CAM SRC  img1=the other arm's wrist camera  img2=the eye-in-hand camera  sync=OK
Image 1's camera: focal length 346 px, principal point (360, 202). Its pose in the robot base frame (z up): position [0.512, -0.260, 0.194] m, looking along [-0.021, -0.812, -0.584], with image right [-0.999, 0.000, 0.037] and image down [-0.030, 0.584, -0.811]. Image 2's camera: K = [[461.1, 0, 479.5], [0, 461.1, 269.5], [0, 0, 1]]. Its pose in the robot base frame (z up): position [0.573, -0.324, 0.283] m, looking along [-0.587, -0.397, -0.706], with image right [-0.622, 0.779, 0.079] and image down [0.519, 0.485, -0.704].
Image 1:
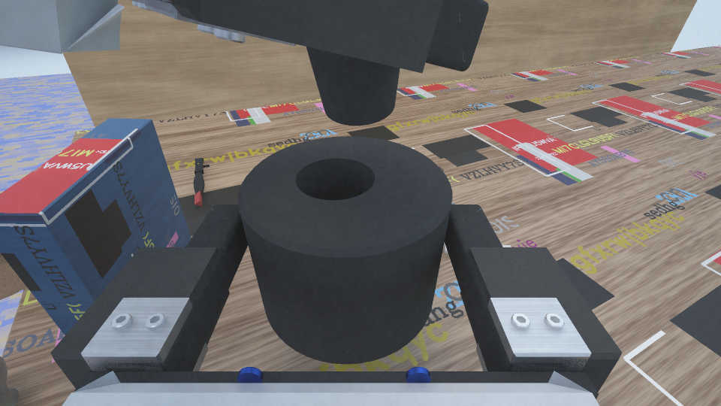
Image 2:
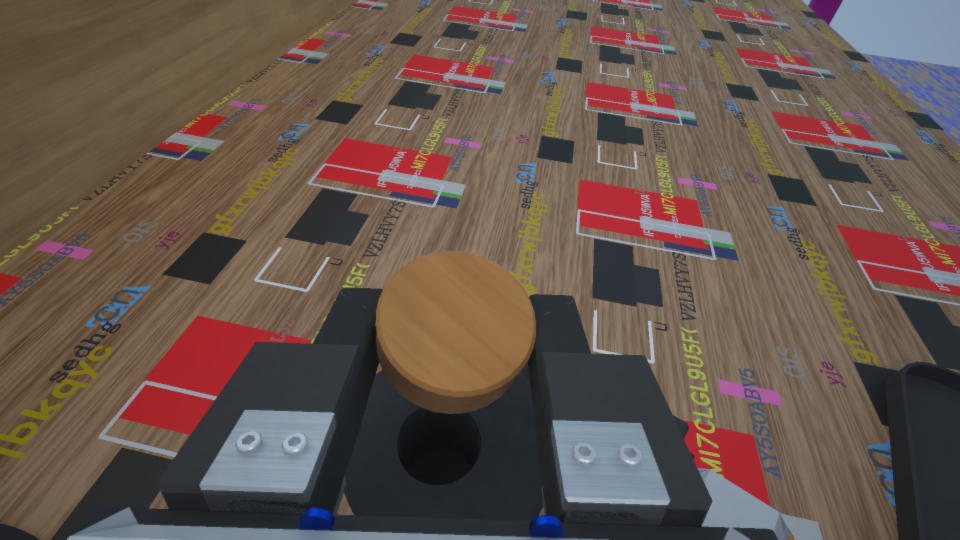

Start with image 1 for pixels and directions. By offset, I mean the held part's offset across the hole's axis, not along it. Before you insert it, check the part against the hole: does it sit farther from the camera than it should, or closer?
Farther
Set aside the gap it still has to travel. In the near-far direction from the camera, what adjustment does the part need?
Move it nearer the camera.
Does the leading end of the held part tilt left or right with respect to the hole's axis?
Right
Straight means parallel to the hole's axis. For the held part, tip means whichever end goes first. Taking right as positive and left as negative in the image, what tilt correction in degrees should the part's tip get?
-4°
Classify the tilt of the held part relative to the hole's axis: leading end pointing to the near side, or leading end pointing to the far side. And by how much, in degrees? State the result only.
Far side, 12°
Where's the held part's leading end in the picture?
(359, 105)
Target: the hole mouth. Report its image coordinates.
(335, 177)
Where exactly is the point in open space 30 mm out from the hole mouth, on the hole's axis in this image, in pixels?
(331, 96)
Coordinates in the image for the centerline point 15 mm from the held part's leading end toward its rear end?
(356, 62)
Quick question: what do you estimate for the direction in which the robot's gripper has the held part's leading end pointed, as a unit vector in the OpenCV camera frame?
[0.06, 0.67, 0.74]
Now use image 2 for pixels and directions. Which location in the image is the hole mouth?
(439, 441)
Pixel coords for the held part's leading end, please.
(440, 375)
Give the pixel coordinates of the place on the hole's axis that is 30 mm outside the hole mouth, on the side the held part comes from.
(438, 399)
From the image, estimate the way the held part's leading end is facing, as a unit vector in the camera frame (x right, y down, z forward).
[-0.17, 0.54, 0.83]
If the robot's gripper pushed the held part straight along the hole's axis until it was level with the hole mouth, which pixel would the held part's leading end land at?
(441, 410)
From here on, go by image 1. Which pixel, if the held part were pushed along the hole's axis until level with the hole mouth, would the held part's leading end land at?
(359, 167)
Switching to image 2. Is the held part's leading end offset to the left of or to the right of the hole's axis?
Right
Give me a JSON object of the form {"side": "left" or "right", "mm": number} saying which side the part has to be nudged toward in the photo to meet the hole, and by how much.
{"side": "left", "mm": 1}
